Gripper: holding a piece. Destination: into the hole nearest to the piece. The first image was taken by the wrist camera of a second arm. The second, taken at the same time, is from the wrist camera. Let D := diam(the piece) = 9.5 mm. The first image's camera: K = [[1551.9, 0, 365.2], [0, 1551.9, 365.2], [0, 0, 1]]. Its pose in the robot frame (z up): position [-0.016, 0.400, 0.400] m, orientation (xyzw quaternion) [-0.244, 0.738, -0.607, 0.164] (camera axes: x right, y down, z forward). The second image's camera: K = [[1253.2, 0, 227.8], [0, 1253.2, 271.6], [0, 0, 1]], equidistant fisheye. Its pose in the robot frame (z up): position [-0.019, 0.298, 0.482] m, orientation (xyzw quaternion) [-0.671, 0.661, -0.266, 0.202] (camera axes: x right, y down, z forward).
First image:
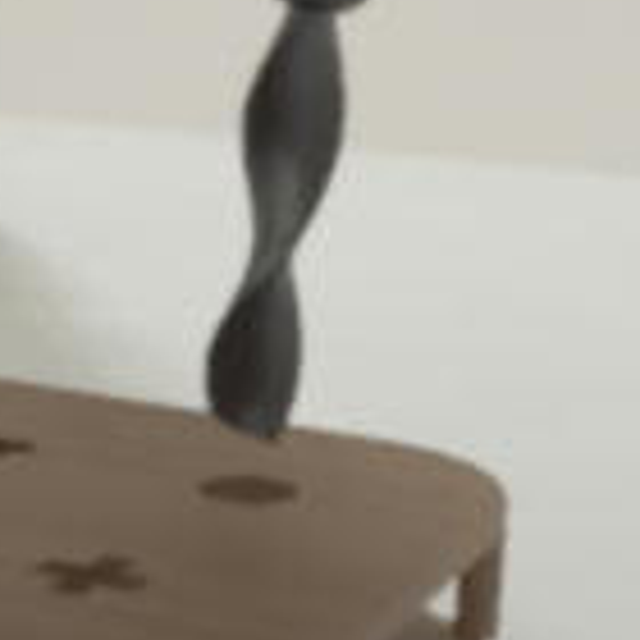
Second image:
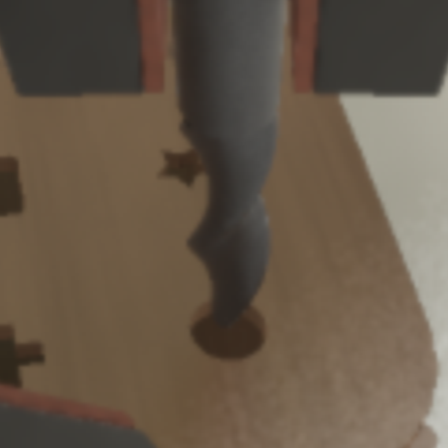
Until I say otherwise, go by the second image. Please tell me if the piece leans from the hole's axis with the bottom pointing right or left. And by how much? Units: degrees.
right, 4°
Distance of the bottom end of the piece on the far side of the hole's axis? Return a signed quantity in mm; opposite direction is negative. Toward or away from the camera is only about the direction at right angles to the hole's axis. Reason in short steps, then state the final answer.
The second image: bottom at [228, 292], hole at [228, 328]
The first image: bottom at [243, 421], hole at [247, 489]
Let g be the gap along the axis, d the offset away from the second image's camera, and s the offset to the right in the second image
s ≈ -0.7 mm
In the second image it looks 4.3 mm out along the axis: 0.6 g + 0.8 d = 4.3
In the first image it looks 6.5 mm out along the axis: 0.96 g + 0.21 d + 0.2 s = 6.5
Solving: g = 6.9 mm, d = 0.2 mm
Final answer: +0.2
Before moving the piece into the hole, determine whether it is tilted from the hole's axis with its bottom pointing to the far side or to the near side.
far side
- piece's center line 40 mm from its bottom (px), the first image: [311, 10]
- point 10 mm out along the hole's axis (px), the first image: [252, 389]
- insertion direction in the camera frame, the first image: [-0.06, 0.98, 0.21]
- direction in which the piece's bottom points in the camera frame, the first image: [-0.18, 0.90, 0.39]
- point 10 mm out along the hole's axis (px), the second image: [236, 279]
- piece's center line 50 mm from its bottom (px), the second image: [228, 42]
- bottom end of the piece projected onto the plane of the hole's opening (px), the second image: [223, 325]
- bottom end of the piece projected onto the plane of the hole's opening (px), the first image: [241, 490]
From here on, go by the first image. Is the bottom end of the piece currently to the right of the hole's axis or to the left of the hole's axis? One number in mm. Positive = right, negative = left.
-0.7
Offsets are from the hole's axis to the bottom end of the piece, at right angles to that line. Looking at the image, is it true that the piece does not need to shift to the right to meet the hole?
No
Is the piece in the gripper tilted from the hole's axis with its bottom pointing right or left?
left
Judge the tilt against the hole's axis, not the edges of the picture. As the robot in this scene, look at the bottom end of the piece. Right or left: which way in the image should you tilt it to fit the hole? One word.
right
